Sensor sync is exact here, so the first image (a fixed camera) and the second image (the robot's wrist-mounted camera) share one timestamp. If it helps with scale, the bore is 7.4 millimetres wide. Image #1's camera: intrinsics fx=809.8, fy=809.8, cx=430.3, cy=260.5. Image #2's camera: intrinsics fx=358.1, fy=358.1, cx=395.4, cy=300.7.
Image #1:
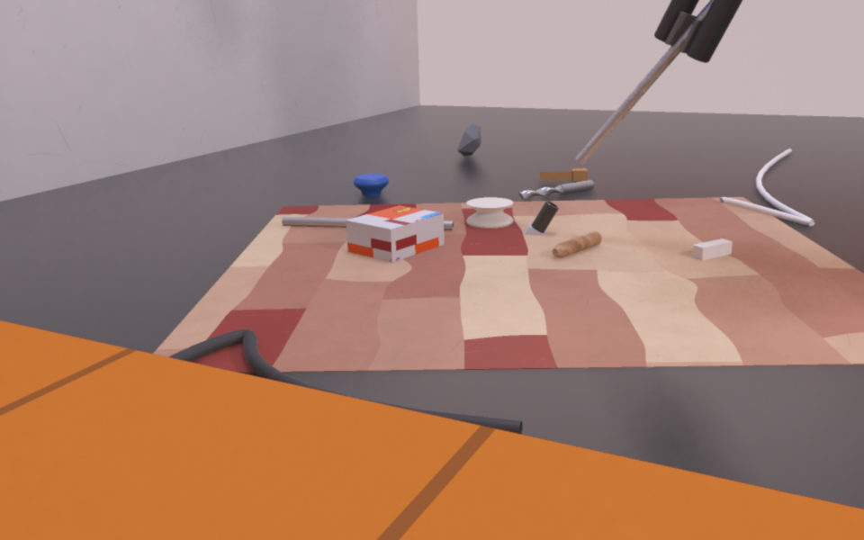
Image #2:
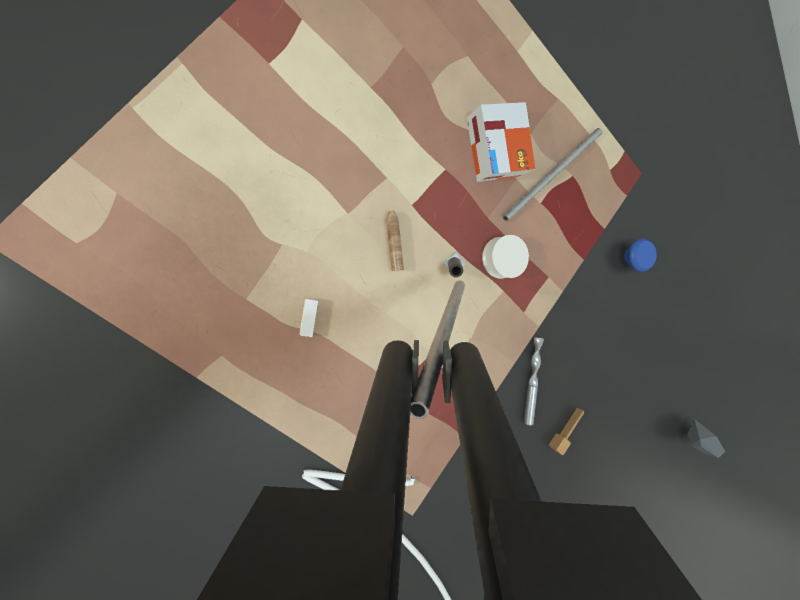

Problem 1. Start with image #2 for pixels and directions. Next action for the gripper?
Swing the held pipe's back end 11° right and 4° farther from the camera, pivoting on its tip. Move the held pipe 0.9 mm farther from the camera. Then push it straight in.
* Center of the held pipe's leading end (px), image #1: (579, 161)
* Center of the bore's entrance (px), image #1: (552, 204)
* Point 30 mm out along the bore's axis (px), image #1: (574, 168)
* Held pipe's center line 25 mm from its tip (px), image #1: (603, 133)
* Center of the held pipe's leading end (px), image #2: (459, 285)
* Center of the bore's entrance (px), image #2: (456, 270)
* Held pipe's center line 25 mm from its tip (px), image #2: (455, 298)
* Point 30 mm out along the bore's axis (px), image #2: (459, 283)
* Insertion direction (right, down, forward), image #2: [0.07, -0.37, 0.93]
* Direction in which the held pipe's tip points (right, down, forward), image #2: [0.27, -0.35, 0.90]
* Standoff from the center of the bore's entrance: 36.1 mm
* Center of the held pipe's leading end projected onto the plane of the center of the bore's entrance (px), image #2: (455, 270)
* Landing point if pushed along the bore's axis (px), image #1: (552, 204)
